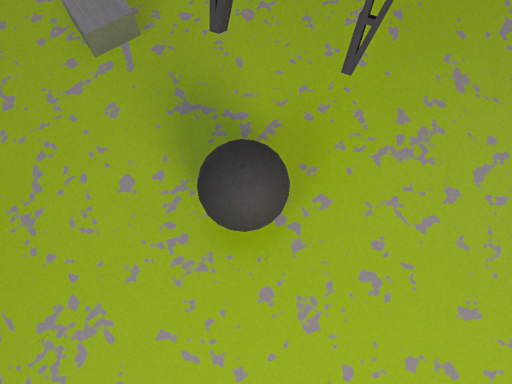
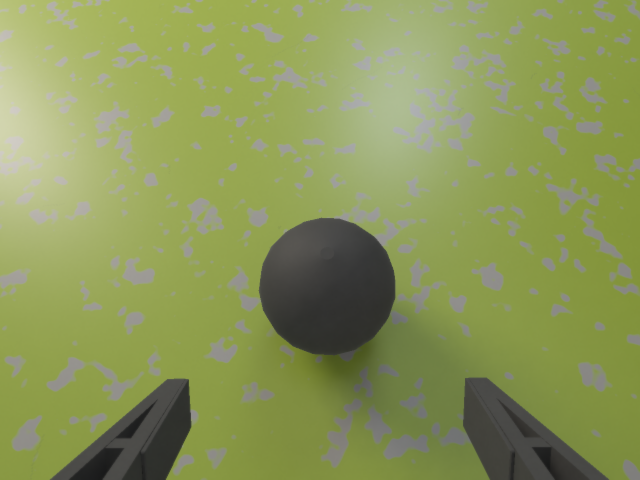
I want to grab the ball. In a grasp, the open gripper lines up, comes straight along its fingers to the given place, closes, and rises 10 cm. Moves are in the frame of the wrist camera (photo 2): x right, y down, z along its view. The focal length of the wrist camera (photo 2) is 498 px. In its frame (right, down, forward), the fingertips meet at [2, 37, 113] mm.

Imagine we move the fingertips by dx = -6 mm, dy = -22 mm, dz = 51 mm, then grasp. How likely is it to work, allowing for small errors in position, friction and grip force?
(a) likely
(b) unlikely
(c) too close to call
b
